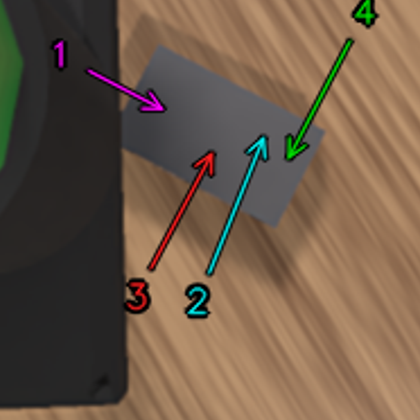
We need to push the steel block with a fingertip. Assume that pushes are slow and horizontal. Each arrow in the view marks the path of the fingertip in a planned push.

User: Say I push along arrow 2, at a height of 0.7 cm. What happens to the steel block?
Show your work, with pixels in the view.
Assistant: The push goes from (209, 273) to (263, 138).
In the view, it goes mostly up.
The center of mass is at (217, 138).
The push's line passes right of the center of mass.
Pushing up, right of the center of mass, turns it counterclockwise.
Answer: It slides, and turns counterclockwise by about 45° (seen from above).
